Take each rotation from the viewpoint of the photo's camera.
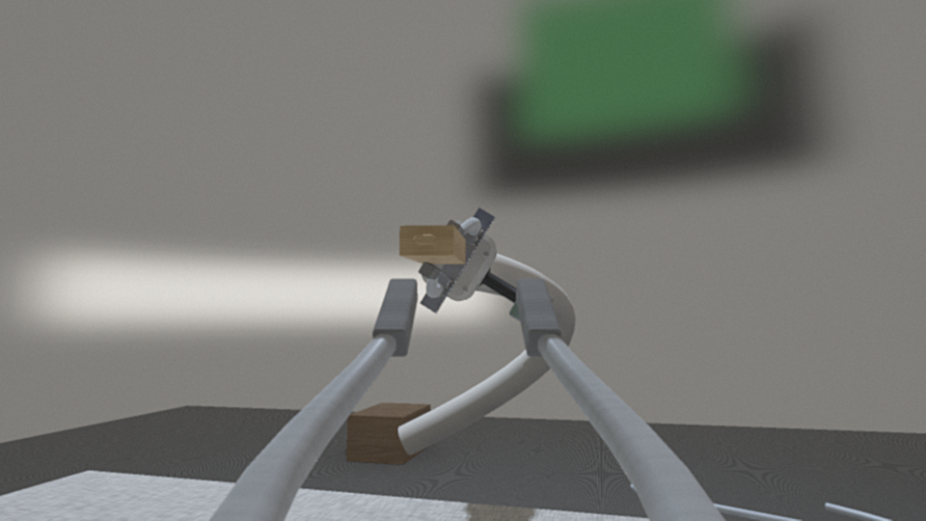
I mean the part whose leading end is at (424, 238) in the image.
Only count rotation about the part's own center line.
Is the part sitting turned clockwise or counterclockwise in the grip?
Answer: Counterclockwise
